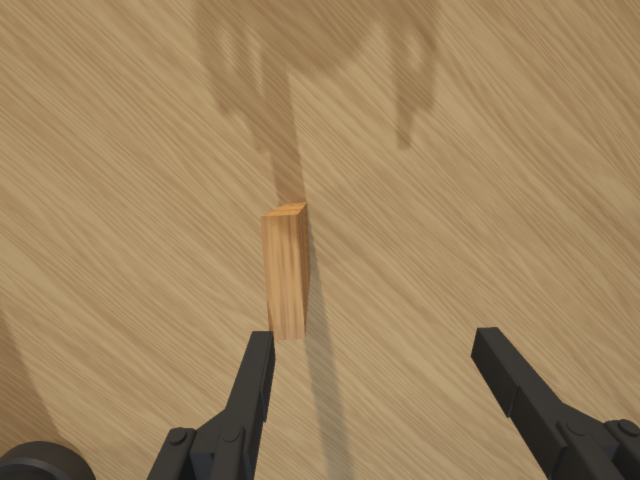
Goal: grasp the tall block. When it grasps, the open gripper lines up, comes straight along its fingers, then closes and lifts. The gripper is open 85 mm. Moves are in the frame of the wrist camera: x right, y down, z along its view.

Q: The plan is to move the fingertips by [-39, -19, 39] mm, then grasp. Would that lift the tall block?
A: Yes.

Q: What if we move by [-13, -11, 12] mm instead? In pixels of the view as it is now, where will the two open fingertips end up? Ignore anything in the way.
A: [250, 313] and [433, 310]

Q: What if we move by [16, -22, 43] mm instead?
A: [313, 281] and [465, 278]

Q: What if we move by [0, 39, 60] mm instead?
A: [288, 377] and [426, 374]

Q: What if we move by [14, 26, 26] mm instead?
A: [309, 380] and [477, 377]

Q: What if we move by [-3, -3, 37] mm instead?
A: [278, 317] and [434, 315]

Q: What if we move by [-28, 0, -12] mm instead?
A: [198, 355] and [416, 351]

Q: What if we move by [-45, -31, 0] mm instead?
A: [168, 273] and [367, 270]

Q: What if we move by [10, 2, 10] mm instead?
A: [299, 343] and [485, 340]
